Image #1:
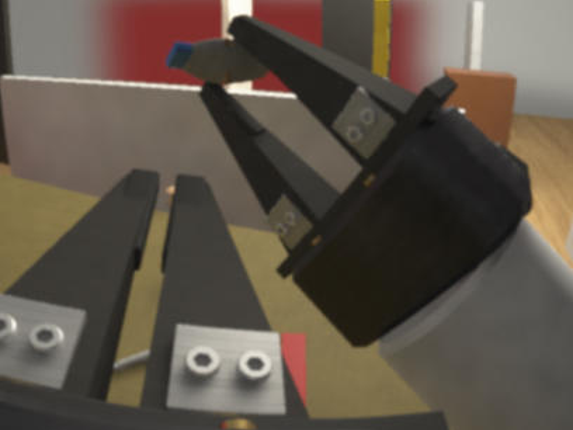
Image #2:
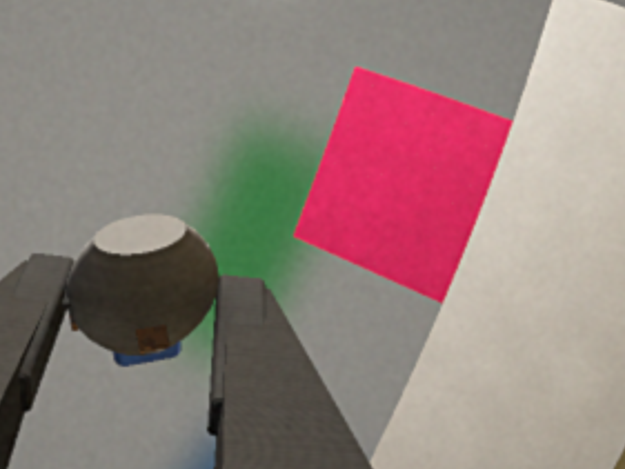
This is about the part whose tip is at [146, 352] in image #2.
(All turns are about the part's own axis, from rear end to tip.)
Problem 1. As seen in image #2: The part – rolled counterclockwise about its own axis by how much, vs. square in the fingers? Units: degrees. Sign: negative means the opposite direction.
18.3
